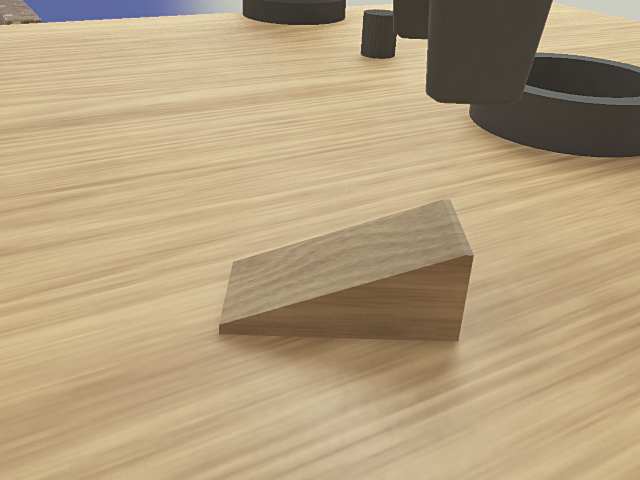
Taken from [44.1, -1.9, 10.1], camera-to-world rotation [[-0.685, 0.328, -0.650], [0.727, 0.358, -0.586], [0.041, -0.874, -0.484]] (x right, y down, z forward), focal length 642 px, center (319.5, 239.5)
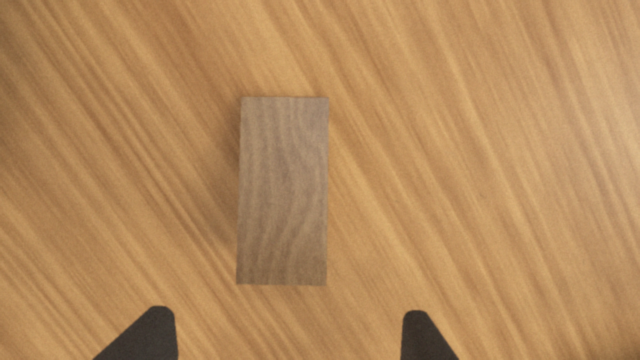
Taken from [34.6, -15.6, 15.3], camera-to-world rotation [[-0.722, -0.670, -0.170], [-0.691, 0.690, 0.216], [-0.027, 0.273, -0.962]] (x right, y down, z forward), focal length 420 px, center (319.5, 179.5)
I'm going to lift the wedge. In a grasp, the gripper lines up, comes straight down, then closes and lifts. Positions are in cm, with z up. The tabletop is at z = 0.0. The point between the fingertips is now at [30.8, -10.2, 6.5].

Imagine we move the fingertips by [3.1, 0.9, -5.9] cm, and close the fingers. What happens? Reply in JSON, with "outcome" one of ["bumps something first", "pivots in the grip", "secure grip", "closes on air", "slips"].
{"outcome": "bumps something first"}

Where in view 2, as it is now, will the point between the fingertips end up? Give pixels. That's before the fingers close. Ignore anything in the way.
[226, 200]
